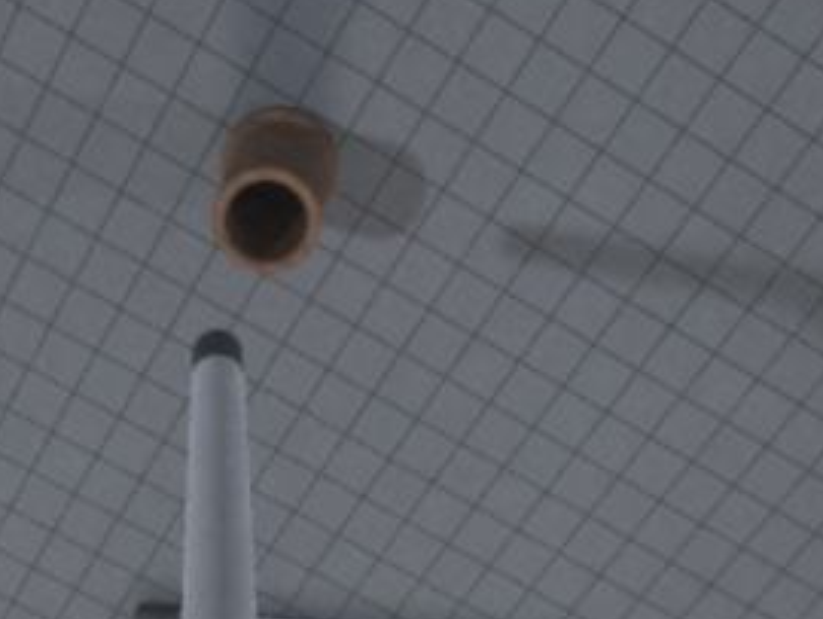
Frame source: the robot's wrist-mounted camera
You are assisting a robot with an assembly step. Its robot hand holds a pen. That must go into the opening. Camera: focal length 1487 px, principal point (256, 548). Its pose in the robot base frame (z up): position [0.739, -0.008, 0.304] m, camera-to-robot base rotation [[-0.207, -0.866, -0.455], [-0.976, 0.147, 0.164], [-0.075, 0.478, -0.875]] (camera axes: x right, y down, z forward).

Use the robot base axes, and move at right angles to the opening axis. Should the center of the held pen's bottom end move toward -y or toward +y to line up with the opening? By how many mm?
-y, 3.4 mm
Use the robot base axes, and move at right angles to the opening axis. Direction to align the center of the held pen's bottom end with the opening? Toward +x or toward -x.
+x
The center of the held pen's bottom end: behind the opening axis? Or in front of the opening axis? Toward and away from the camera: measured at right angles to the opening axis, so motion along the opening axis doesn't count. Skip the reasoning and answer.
Behind
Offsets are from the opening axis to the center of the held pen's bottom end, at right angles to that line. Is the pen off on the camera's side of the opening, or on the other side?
the other side
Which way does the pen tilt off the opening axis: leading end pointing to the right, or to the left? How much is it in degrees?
Left, 5°
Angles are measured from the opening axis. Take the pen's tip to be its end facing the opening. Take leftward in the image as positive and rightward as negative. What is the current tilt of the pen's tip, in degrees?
5°
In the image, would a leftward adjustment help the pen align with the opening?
No
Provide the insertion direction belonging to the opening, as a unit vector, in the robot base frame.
[0.00, 0.00, -1.00]
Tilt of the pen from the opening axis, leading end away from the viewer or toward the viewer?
Away
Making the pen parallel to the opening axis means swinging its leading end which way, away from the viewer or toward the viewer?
Toward
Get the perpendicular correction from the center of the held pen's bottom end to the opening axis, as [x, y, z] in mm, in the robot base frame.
[1.4, -3.4, 0.0]
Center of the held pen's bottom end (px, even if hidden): (217, 351)
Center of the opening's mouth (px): (266, 222)
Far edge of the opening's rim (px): (256, 260)
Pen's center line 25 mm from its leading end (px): (217, 413)
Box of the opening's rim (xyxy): [225, 181, 307, 262]
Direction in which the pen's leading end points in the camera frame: [-0.02, -0.45, 0.89]
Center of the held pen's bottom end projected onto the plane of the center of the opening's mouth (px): (249, 232)
